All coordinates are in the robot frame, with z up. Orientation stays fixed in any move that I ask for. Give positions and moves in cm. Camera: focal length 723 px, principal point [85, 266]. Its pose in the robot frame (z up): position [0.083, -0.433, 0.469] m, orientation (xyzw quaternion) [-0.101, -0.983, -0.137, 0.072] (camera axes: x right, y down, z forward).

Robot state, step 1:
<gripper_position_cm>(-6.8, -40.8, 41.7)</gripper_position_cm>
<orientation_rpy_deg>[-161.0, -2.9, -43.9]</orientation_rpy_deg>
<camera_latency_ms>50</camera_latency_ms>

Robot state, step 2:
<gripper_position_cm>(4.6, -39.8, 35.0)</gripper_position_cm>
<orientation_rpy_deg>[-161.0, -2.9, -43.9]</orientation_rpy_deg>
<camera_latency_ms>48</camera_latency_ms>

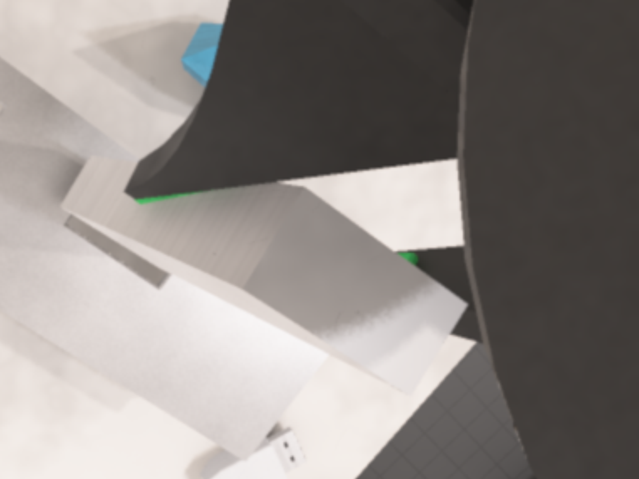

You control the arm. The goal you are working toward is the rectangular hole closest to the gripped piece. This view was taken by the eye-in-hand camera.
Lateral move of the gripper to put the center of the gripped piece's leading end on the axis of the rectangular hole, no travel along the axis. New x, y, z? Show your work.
Now at (4.6, -39.8, 35.0)
Move by (-0.2, 0.7, 0.0)
x: 4.6 - 0.2 = 4.4
y: -39.8 + 0.7 = -39.1
z: 35.0 + 0.0 = 35.0
Final answer: (4.4, -39.1, 35.0)
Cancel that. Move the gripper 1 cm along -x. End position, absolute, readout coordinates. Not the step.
(3.6, -39.8, 35.0)
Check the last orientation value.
[-161.0, -2.9, -43.9]
